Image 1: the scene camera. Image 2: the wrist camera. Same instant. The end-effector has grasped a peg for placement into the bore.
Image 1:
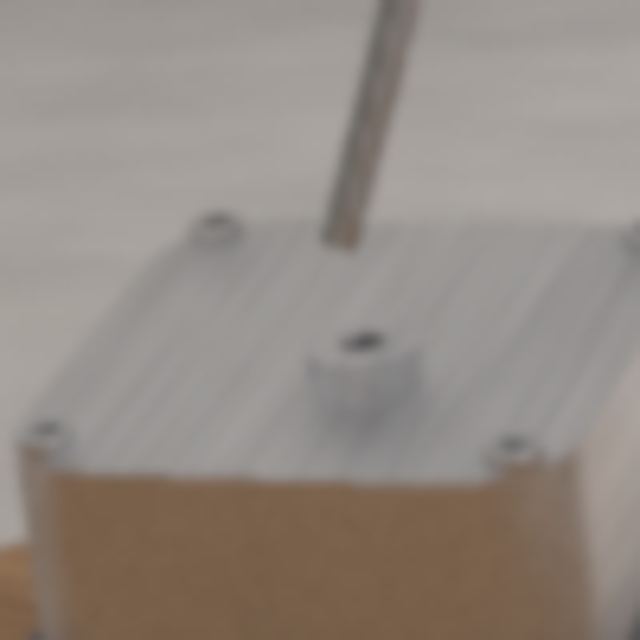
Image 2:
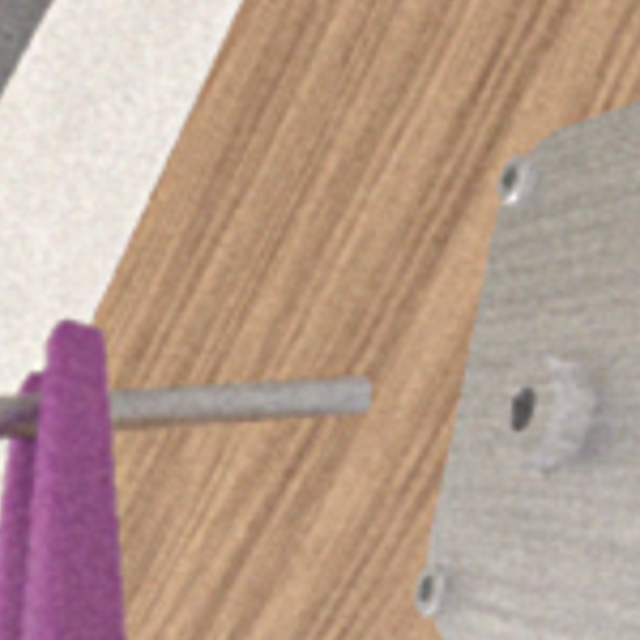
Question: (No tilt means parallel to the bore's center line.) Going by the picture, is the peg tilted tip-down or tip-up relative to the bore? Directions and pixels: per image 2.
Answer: tip-up
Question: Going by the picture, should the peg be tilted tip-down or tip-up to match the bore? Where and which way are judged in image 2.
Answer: tip-down
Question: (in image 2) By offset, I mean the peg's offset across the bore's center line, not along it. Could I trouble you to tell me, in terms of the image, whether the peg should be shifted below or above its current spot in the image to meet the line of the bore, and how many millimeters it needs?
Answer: Above, 3 mm
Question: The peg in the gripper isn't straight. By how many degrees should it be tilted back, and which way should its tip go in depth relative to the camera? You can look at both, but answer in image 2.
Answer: 16.5°, tip toward the camera
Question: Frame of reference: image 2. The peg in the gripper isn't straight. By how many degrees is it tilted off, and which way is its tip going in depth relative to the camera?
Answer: 16.5°, tip away from the camera
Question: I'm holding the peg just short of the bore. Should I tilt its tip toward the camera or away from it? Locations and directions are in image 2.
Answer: Toward the camera.
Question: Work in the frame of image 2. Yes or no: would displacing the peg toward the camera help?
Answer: Yes
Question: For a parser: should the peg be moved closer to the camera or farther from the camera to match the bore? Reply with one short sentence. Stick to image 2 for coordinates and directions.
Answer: It should be moved closer to the camera.
